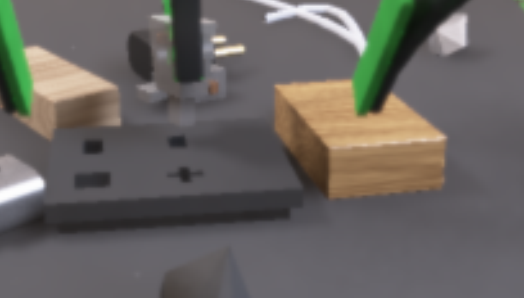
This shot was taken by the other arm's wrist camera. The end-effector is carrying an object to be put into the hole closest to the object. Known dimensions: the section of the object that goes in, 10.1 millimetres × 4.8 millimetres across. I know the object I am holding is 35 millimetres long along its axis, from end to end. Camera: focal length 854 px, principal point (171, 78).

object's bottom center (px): (180, 123)
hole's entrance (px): (177, 141)
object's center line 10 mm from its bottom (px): (181, 94)
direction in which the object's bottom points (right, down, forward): [-0.01, 0.98, 0.21]

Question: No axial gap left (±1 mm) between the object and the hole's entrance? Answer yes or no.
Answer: no
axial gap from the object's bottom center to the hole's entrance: 6.8 mm
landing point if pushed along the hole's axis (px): (181, 142)

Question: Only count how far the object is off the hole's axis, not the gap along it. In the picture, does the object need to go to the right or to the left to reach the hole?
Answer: It needs to go to the left.

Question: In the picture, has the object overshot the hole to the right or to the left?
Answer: It has overshot to the right.

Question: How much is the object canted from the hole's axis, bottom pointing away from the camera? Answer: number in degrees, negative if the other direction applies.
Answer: -5.6

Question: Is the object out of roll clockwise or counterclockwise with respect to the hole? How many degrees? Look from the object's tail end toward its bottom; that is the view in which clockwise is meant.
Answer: Can't tell exactly from this view: probably between 5.0° counterclockwise and 45.0° counterclockwise. A closer look or another angle would help.

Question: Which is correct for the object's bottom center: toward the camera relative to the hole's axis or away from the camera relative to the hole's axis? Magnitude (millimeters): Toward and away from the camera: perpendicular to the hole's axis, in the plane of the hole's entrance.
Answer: Hard to tell from this view: probably between 8.0 mm toward and 2.0 mm away. A closer look or another angle would help.

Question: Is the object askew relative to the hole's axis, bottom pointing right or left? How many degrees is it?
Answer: 2.0° left
